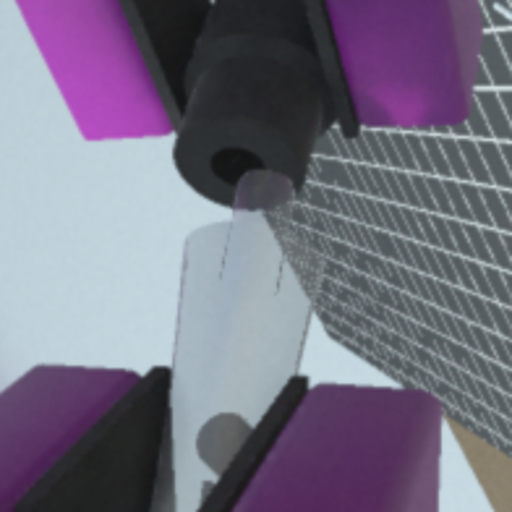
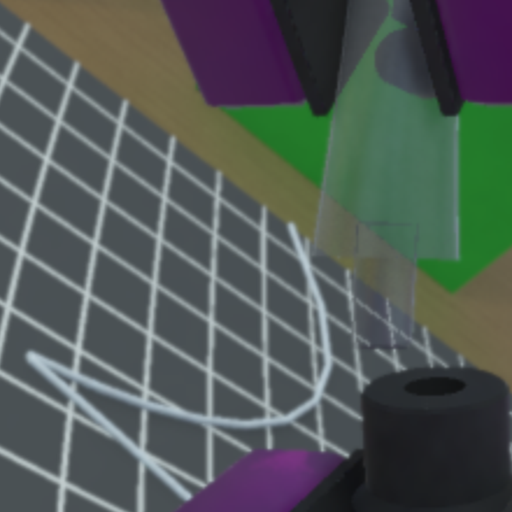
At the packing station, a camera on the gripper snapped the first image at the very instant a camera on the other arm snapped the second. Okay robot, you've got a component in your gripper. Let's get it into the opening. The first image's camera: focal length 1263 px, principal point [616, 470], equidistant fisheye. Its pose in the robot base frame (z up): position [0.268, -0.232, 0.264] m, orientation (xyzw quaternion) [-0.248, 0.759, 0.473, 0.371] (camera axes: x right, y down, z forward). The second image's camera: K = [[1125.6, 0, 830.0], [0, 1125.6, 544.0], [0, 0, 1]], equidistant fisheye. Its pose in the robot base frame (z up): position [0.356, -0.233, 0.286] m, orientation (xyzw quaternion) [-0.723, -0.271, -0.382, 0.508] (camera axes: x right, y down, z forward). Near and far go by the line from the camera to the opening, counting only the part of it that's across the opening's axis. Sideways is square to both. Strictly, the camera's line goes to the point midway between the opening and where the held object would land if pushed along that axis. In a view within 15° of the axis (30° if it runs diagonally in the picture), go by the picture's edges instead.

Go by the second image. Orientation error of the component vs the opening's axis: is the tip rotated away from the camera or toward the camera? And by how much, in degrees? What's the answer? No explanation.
11° toward
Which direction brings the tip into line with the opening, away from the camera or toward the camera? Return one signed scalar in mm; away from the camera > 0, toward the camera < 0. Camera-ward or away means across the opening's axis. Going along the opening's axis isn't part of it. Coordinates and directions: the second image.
0.3
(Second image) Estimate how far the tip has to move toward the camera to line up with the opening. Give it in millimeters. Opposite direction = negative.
-0.3
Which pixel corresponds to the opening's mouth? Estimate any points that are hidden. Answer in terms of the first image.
[238, 167]
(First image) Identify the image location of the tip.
[267, 183]
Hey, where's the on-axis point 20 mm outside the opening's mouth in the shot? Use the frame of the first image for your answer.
[190, 329]
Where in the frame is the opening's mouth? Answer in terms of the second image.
[435, 386]
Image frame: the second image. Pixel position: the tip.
[381, 347]
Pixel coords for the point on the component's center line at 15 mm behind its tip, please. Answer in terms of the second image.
[390, 179]
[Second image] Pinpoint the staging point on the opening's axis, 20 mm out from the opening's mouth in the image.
[433, 166]
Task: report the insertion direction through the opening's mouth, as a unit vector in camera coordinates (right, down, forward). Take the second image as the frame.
[-0.09, 0.90, 0.42]
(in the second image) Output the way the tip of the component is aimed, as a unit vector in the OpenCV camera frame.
[-0.09, 0.97, 0.23]
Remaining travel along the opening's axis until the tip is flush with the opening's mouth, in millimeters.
4.0 mm
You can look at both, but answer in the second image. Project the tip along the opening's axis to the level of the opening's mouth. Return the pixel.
[383, 390]
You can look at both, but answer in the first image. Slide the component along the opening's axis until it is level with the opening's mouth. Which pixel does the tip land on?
[276, 153]
